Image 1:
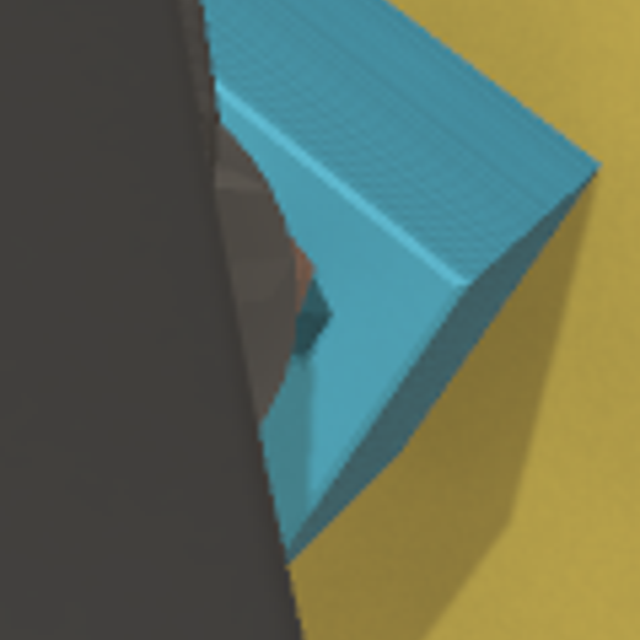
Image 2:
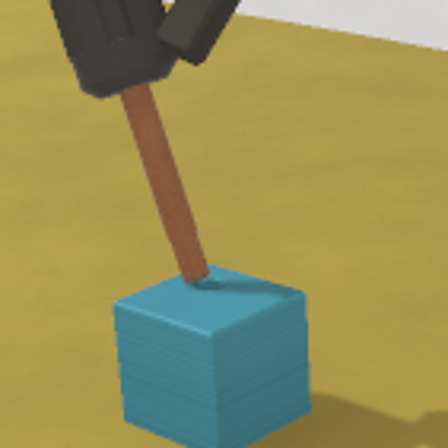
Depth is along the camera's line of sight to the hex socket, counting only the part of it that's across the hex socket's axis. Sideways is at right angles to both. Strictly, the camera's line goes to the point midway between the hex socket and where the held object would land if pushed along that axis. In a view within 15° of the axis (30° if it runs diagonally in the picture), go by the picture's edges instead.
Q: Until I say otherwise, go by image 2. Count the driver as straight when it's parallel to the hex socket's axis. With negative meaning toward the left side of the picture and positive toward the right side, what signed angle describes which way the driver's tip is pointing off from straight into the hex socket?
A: +14°
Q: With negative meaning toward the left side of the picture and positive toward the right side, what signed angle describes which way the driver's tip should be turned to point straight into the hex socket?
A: -14°
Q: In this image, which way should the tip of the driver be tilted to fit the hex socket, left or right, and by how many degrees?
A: Left, 14 degrees
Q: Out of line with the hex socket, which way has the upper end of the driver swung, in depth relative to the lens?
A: Away from the lens
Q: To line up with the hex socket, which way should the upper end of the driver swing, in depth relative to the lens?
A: Toward the lens
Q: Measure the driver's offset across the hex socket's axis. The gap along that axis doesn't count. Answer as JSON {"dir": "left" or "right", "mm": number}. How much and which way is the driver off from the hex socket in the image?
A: {"dir": "left", "mm": 3}
